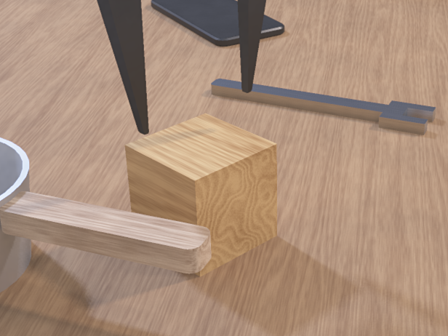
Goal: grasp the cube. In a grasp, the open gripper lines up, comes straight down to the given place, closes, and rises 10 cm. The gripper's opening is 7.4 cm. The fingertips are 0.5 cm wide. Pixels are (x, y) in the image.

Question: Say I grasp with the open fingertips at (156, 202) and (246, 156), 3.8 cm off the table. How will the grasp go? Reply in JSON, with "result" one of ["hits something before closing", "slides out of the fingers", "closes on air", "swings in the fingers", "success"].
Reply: {"result": "success"}
